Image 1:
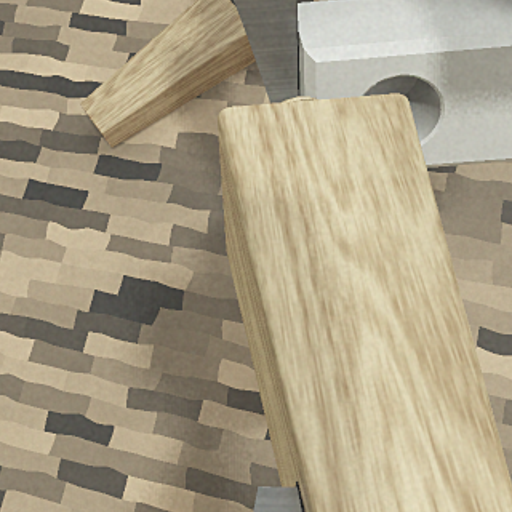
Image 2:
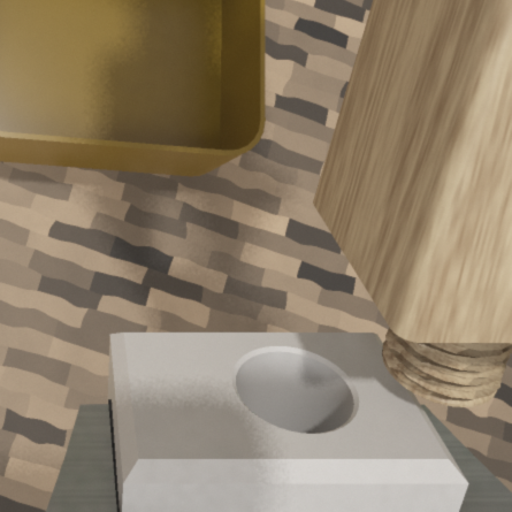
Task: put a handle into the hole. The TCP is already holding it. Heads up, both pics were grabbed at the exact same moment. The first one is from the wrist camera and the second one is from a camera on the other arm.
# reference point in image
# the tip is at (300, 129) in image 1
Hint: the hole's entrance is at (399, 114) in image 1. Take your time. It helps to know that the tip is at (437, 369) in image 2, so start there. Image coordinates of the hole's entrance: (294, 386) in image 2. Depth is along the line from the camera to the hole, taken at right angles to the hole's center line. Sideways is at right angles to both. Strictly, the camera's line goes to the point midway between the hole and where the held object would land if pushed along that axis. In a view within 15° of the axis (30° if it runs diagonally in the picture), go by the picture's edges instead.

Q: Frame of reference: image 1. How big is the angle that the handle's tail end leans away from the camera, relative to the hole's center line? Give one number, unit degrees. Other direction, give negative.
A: -1
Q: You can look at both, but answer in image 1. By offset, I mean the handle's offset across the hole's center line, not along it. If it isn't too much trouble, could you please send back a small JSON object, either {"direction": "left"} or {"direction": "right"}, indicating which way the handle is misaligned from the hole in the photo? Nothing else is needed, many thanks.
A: {"direction": "left"}
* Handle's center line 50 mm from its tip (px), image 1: (339, 282)
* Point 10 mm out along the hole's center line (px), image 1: (409, 139)
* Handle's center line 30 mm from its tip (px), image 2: (492, 192)
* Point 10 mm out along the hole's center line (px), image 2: (303, 333)
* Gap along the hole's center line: 3.8 mm
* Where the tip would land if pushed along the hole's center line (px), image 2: (431, 389)
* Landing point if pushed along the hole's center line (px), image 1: (298, 120)
